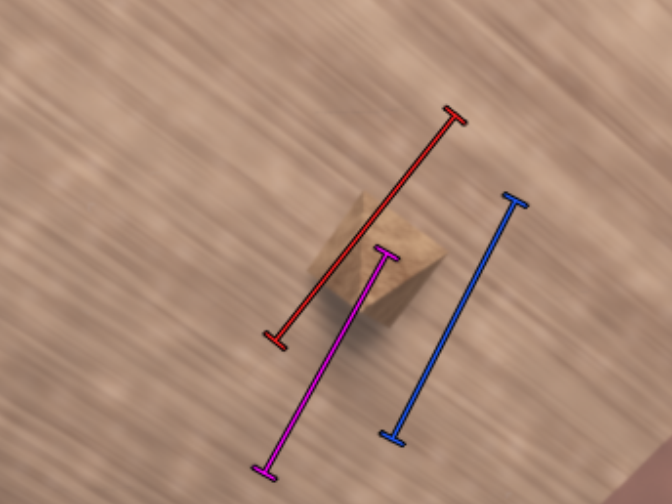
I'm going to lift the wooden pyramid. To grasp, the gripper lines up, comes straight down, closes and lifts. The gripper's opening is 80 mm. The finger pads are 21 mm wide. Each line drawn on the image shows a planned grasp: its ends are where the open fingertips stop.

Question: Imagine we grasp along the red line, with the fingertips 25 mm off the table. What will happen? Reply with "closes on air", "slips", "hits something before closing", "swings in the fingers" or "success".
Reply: success
